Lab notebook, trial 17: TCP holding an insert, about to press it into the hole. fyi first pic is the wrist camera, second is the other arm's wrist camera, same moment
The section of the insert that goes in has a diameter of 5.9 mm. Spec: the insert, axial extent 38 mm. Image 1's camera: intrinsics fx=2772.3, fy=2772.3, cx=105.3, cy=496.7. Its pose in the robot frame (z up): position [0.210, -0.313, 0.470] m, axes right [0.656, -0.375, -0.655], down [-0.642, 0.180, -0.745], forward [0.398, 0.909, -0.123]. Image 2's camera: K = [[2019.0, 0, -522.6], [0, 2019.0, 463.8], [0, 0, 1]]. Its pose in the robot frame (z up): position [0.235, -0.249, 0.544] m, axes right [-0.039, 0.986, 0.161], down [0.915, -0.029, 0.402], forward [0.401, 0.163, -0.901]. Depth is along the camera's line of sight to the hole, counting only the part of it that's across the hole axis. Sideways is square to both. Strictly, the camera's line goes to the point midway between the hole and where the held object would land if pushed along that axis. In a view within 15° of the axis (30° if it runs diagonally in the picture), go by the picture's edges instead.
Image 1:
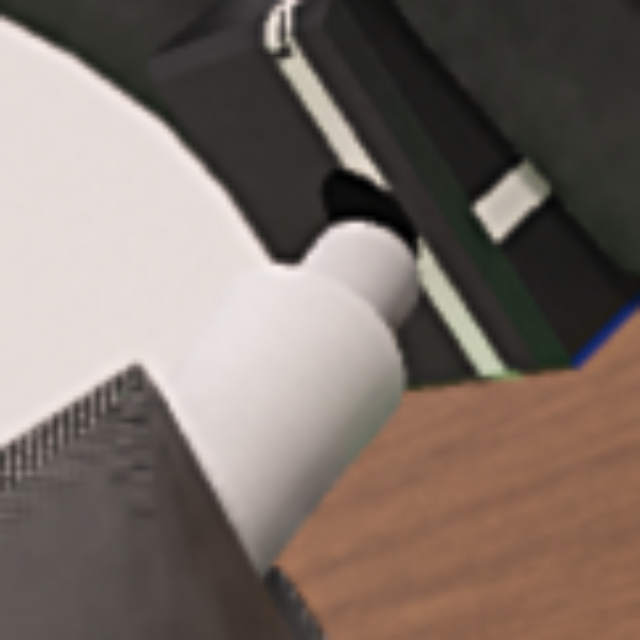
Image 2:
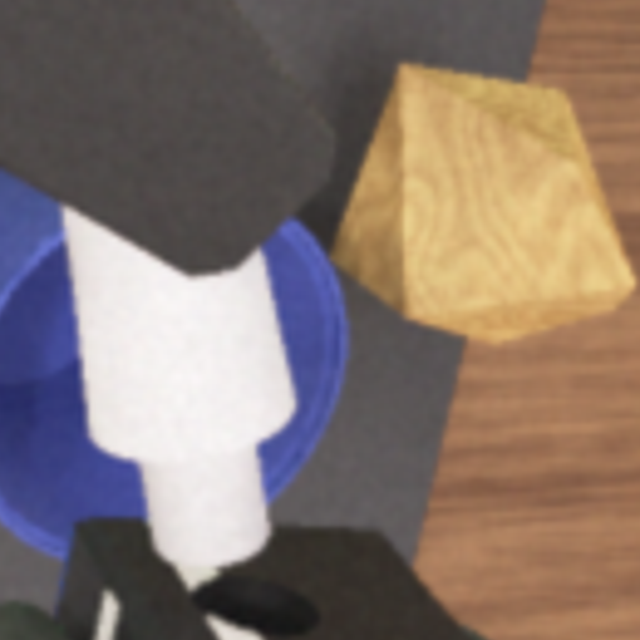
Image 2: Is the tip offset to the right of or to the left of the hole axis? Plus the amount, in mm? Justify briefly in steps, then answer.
Tip at (211, 540), hole at (255, 605)
Gap along the axis ≈ 3.3 mm
Pushed straight in, it lands at (199, 593)
Its miss has a component of 56.7 px left
Scale that way ≈ 19.5 px/mm
Offset = 56.7 / 19.5 = 2.9 mm
Final answer: Left, 2.9 mm
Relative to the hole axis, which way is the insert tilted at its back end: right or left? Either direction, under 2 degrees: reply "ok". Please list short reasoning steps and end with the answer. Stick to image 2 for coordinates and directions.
Tip at (211, 540)
10 mm back along its center line: (184, 375)
If it were straight, that would be at (250, 371)
The difference has a component of 63.8 px left
At about 20.24 px/mm, that's 63.8 / 20.24 = 3.2 mm
Its back end leans asin(3.2 / 10) = 19° that way, so its tip points right
Final answer: Left
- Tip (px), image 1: (369, 269)
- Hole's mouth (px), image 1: (370, 222)
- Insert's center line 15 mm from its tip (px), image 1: (242, 442)
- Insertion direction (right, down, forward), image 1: [0.68, -0.61, 0.40]
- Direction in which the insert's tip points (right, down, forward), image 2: [0.28, 0.88, 0.38]
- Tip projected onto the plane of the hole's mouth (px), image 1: (410, 231)
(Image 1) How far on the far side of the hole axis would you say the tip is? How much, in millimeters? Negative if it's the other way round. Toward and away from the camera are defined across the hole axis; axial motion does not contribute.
-2.3
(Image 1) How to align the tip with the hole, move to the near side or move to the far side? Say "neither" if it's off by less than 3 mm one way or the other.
neither
